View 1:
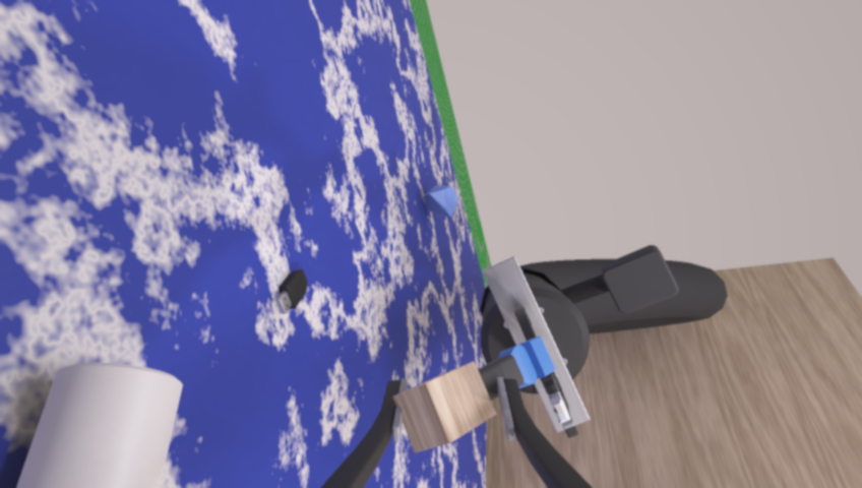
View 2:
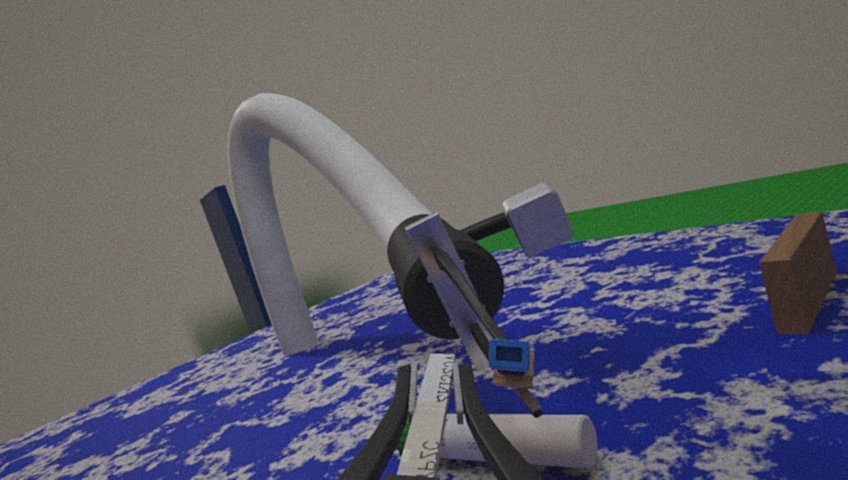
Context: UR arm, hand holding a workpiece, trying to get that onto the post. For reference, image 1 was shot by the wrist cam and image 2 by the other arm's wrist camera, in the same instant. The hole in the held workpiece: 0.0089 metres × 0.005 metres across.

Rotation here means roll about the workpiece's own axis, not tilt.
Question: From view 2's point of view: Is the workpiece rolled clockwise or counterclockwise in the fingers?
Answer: clockwise
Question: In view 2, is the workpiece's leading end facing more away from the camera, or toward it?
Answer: toward
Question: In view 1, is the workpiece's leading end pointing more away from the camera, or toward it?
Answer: away
